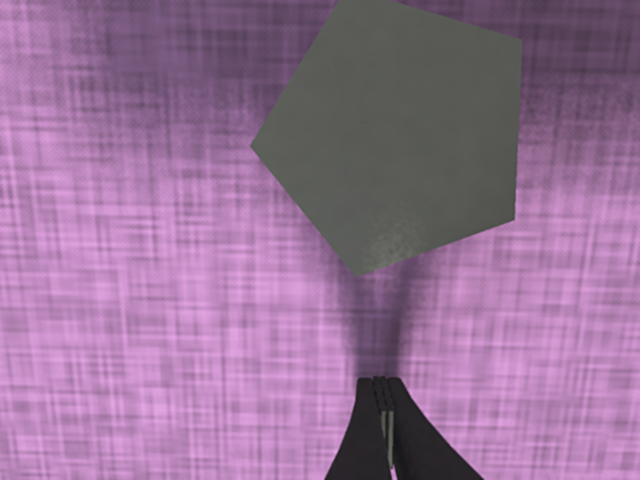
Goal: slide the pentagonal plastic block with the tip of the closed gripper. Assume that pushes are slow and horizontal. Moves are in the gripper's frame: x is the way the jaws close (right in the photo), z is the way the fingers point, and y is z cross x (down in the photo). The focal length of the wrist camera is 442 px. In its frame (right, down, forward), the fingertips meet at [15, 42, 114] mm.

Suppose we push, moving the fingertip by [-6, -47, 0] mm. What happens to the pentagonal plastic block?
It slides, and turns clockwise by about 15° (seen from above).

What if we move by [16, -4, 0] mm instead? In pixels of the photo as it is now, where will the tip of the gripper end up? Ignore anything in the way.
[441, 389]
